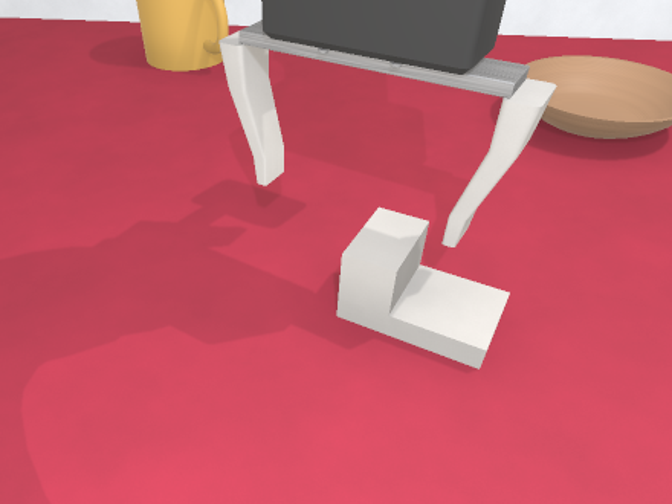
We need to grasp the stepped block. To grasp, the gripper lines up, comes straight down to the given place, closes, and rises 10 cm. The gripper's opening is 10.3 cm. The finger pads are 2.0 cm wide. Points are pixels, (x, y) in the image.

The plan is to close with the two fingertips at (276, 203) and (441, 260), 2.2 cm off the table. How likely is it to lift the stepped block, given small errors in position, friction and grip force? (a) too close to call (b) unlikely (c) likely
c
